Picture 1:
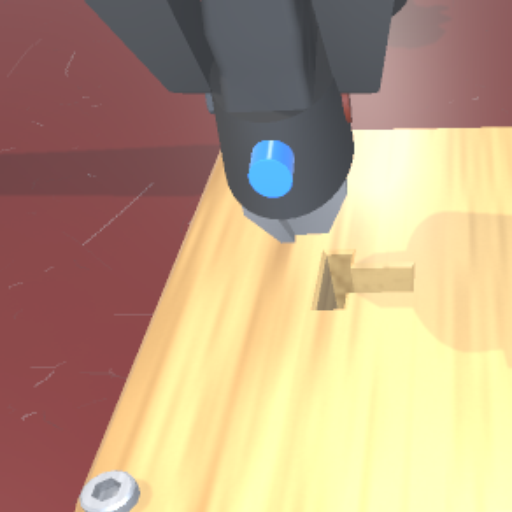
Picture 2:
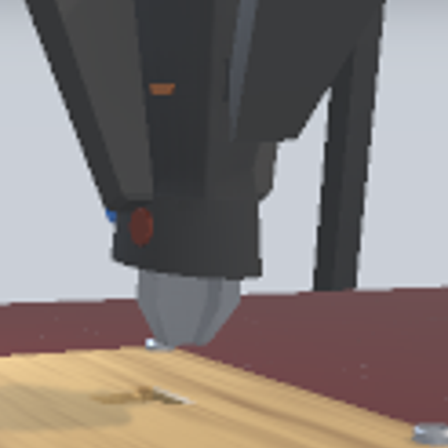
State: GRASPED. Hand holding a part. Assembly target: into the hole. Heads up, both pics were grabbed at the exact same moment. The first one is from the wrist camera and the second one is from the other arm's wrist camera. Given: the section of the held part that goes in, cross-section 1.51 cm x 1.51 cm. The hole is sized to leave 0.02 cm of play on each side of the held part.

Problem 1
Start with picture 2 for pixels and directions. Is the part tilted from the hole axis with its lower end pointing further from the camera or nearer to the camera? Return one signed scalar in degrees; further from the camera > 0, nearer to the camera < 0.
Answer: 2
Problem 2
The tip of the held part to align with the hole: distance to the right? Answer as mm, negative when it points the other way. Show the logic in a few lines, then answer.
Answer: Lower end at (179, 342), hole at (135, 397)
Gap along the axis ≈ 9.6 mm
Pushed straight in, it lands at (177, 394)
Its miss has a component of 41.6 px to the right
Scale that way ≈ 5.31 px/mm
Offset = 41.6 / 5.31 = 7.8 mm
=> -7.8
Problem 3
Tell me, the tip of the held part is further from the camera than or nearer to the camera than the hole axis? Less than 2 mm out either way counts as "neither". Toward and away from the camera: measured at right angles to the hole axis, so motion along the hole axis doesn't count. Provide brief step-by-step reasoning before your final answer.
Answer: Picture 2: lower end at (179, 342), hole at (135, 397)
Picture 1: lower end at (306, 229), hole at (365, 277)
Let g be the gap along the axis, d the offset away from picture 2's camera, and s the offset to the right in picture 2
s ≈ 7.8 mm
In picture 2 it looks 10.1 mm out along the axis: 0.98 g + 0.2 d = 10.1
In picture 1 it looks 9.0 mm out along the axis: 0.8 g - 0.47 d + 0.38 s = 9.0
Solving: g = 9.6 mm, d = 3.5 mm
=> Further
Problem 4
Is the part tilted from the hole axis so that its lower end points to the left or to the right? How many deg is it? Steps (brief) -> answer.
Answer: Lower end at (179, 342)
50 mm back along its center line: (191, 41)
If it were straight, that would be at (192, 42)
The difference has a component of 2.0 px to the left
At about 5.95 px/mm, that's 2.0 / 5.95 = 0.3 mm
Its rear end leans asin(0.3 / 50) = 0° that way
=> 0 deg
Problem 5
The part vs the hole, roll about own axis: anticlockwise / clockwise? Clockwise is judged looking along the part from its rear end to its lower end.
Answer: Anticlockwise
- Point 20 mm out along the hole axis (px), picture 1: (348, 172)
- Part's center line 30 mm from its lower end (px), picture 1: (269, 36)
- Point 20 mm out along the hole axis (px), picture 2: (139, 286)
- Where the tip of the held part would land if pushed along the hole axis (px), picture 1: (316, 276)
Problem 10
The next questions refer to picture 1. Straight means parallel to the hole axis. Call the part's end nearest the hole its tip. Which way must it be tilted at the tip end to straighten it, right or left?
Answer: right
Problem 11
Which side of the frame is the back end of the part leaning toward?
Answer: Right
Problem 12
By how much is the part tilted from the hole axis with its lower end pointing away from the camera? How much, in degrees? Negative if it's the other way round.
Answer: -1
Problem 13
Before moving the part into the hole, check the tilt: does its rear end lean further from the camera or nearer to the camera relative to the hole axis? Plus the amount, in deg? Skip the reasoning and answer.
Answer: Further, 1 deg
